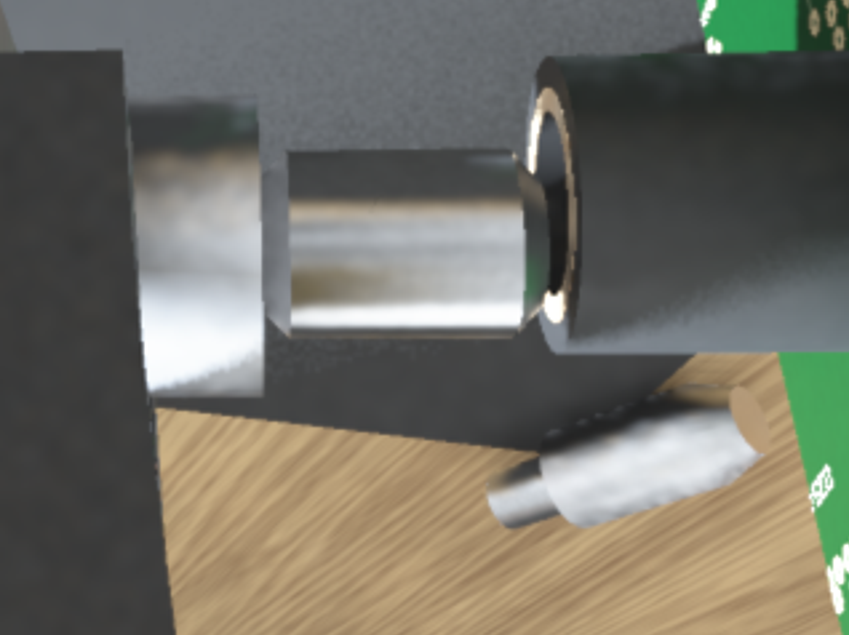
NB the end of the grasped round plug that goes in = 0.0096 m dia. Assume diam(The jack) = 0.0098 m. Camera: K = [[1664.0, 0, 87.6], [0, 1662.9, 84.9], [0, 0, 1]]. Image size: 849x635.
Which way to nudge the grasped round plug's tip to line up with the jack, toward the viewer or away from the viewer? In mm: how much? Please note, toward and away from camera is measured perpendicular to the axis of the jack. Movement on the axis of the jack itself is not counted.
away, 4 mm

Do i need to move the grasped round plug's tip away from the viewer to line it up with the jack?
yes

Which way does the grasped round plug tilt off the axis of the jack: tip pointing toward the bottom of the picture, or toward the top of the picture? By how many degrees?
0°
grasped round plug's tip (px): [537, 241]
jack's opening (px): [551, 204]
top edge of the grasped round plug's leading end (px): [535, 175]
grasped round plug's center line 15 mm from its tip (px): [239, 244]
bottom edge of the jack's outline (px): [554, 297]
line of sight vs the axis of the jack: 79°
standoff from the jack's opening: 1 mm
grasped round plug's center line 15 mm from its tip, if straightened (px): [239, 245]
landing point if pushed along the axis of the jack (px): [565, 241]
